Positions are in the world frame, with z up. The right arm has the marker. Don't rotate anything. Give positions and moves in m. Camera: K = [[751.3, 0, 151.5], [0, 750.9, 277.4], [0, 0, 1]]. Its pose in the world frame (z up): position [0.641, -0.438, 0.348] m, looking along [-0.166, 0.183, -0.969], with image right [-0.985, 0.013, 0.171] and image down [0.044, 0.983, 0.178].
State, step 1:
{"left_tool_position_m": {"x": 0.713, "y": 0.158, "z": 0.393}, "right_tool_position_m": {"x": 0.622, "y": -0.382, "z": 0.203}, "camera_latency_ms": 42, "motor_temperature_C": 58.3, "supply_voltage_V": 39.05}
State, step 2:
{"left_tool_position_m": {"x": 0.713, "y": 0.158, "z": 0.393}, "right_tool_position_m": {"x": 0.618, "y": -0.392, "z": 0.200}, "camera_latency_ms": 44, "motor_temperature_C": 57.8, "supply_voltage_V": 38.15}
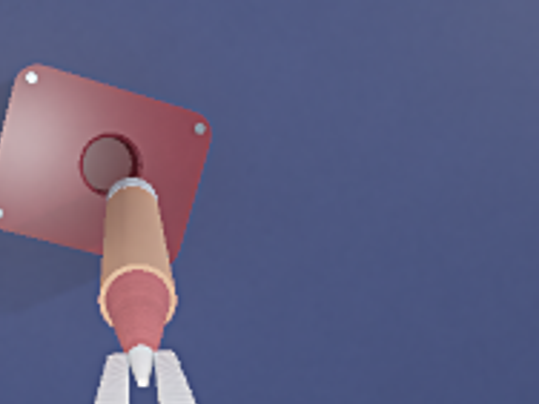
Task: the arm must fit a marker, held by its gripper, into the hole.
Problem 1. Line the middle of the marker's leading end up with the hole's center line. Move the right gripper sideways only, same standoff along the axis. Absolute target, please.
{"x": 0.625, "y": -0.406, "z": 0.200}
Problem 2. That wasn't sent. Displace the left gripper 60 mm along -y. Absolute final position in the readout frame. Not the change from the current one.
{"x": 0.713, "y": 0.098, "z": 0.393}
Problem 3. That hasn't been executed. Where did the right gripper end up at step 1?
{"x": 0.622, "y": -0.382, "z": 0.203}
